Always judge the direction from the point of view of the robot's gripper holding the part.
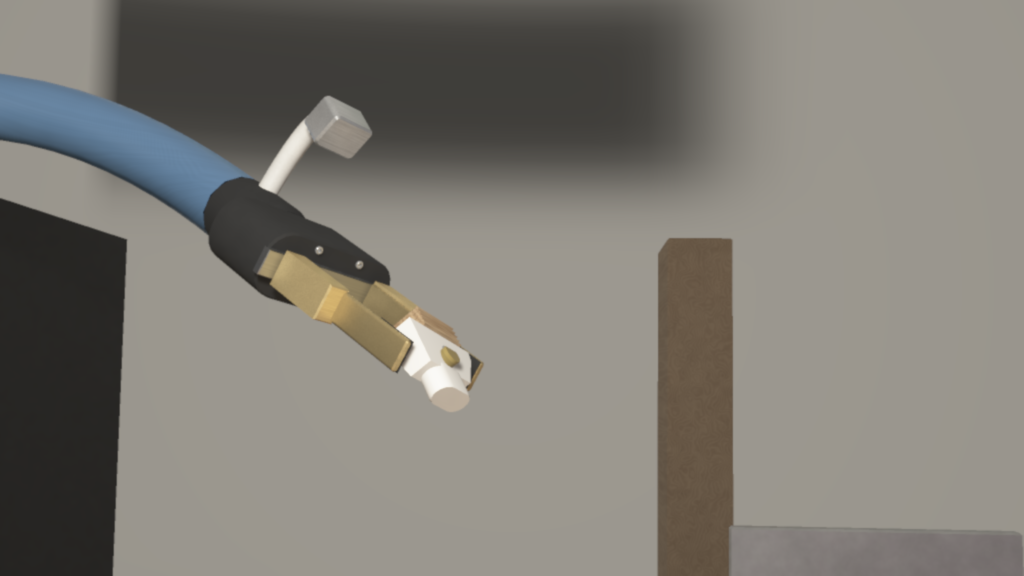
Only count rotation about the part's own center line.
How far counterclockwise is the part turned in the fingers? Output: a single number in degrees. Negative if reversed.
8
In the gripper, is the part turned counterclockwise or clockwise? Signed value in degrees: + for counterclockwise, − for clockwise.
8
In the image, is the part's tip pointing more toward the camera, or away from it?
toward
